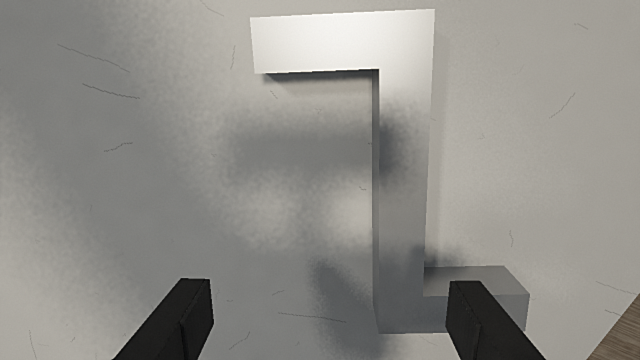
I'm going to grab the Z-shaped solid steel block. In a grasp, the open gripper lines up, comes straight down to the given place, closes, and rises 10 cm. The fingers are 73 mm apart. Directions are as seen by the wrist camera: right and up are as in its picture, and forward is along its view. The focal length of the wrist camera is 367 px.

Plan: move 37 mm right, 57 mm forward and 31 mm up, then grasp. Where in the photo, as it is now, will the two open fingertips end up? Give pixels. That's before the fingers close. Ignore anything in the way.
[327, 195] and [485, 195]

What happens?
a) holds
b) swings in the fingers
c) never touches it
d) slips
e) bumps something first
a
